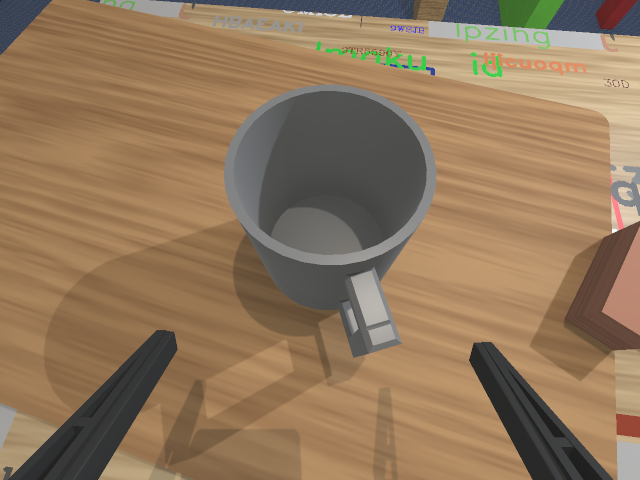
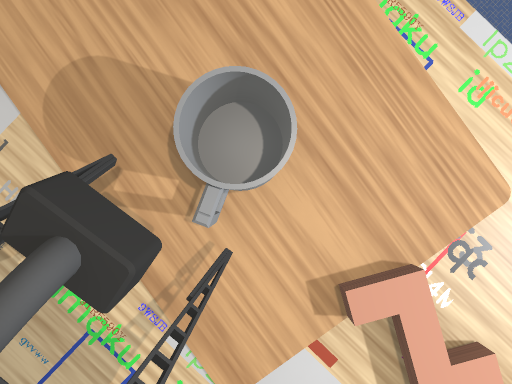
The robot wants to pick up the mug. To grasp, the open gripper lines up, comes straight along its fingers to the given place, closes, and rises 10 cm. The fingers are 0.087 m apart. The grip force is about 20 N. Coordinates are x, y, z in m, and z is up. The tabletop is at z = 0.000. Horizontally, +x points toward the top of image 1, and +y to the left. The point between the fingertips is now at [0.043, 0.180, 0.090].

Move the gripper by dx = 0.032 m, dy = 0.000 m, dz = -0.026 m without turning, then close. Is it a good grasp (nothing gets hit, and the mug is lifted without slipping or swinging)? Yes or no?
Yes

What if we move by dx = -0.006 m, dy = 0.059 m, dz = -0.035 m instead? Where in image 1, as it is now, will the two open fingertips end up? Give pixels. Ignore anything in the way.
[62, 362] and [282, 371]

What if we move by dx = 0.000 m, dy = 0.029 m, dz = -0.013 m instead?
[105, 342] and [364, 352]

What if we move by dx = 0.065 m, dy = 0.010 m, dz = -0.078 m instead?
[233, 237] and [379, 241]

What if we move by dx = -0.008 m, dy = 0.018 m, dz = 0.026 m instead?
[33, 370] and [444, 386]
